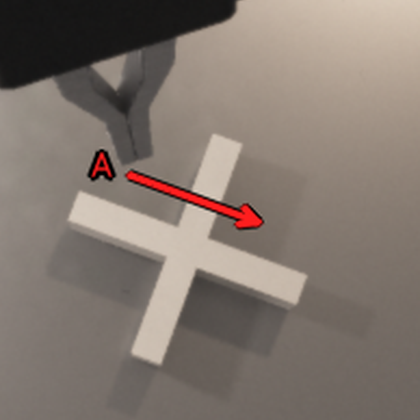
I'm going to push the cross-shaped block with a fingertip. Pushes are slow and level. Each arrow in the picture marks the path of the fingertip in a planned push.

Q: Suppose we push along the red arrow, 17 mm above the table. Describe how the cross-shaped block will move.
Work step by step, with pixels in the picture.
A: The push goes from (130, 175) to (257, 222).
In the picture, it goes mostly right.
The center of mass is at (185, 251).
The push's line passes above the center of mass.
Pushing right, above the center of mass, turns it clockwise.
Answer: It slides, and turns clockwise by about 35° (seen from above).
